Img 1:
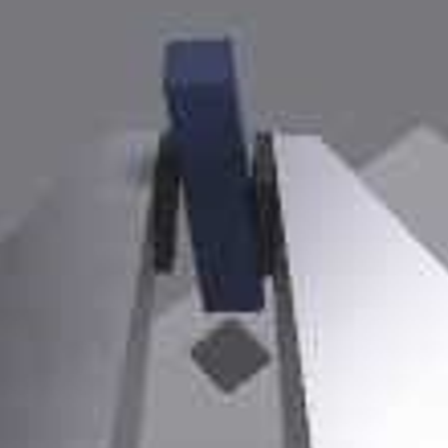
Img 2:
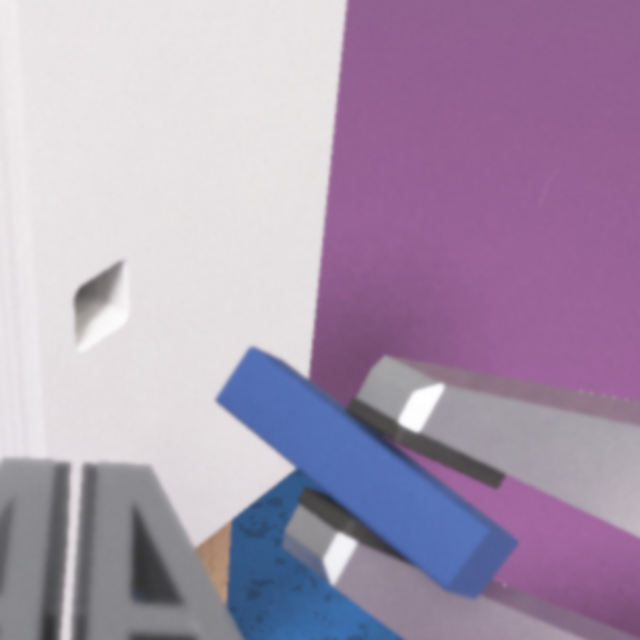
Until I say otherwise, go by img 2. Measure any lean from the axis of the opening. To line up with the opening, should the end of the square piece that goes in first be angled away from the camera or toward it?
toward

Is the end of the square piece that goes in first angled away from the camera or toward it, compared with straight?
away

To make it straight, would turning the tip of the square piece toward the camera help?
Yes

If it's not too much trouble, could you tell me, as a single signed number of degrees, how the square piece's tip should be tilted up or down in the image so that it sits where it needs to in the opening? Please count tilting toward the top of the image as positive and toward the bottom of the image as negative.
-8°

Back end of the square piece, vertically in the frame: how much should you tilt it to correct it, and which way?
8°, up

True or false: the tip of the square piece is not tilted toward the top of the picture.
False

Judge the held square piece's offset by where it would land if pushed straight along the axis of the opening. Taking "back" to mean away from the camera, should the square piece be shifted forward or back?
forward
